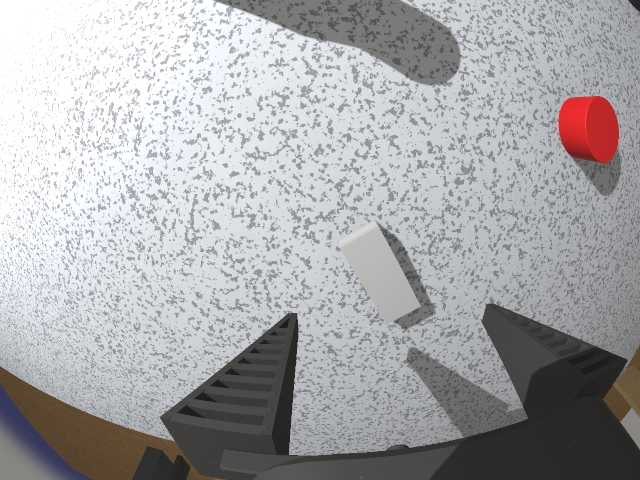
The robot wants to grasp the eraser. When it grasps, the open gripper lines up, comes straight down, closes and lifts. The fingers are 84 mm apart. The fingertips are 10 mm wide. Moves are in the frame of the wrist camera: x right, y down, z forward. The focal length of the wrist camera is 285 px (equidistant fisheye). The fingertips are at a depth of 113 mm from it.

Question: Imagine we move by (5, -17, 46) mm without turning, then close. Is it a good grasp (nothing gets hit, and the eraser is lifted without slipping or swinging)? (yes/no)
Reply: yes

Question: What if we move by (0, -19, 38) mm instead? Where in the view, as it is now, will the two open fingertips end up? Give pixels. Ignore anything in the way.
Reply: (303, 269) and (451, 266)

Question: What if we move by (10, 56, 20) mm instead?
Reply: (321, 408) and (467, 394)
